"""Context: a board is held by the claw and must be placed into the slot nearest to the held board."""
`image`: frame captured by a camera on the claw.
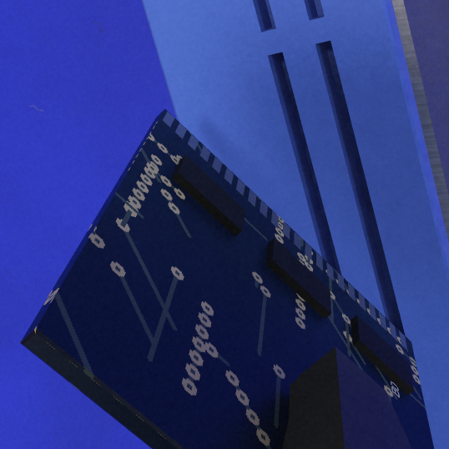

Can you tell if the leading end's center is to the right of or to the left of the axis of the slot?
left
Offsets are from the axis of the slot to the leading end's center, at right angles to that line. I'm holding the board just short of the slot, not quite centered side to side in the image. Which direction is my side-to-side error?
Leftward.
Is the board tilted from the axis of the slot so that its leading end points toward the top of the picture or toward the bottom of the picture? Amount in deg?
up, 4 degrees
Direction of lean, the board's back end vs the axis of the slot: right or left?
right
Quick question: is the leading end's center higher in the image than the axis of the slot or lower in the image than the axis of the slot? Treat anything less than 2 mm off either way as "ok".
ok
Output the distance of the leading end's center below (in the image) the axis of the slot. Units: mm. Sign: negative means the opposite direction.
-1
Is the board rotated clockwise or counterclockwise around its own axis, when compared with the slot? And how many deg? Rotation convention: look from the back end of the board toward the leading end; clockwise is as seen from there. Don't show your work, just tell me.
counterclockwise, 28 degrees
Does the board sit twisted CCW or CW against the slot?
It sits twisted 28° CCW.
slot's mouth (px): [317, 210]
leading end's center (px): [290, 234]
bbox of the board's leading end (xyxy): [158, 110, 409, 346]
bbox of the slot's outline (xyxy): [267, 51, 363, 357]
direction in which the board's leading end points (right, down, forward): [-0.02, -0.33, 0.94]
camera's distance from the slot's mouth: 11.8 cm
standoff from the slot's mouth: 11 mm
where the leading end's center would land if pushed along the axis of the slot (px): [308, 206]
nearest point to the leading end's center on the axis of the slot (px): [299, 239]
